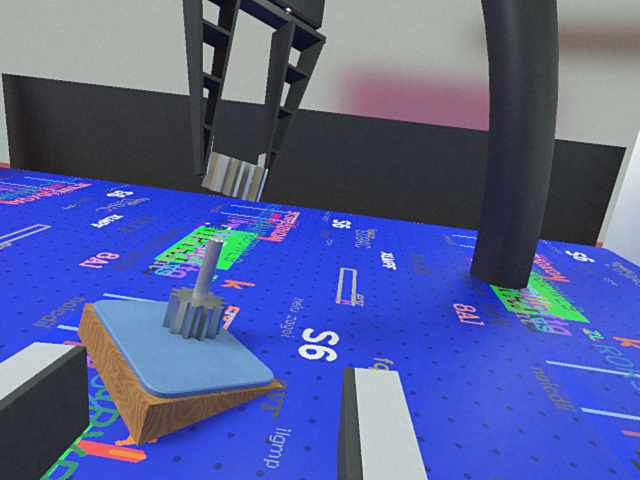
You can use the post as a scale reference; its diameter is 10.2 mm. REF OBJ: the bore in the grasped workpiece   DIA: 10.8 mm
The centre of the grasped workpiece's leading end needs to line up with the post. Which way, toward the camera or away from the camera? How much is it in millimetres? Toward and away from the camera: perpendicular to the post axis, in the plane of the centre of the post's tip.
Can't tell exactly from this view: somewhere between 4.0 mm toward and 12.0 mm away. A closer look or another angle would help.

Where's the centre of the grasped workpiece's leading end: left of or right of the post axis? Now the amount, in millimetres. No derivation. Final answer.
0.1 mm right
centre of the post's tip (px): (217, 238)
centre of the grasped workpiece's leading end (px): (230, 193)
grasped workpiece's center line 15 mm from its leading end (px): (236, 171)
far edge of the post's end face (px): (217, 237)
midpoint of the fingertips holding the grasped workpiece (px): (231, 183)
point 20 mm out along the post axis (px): (225, 209)
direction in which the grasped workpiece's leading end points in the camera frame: [-0.30, 0.95, 0.11]
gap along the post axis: 31.4 mm
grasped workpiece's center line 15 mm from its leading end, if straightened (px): (236, 171)
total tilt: 0°
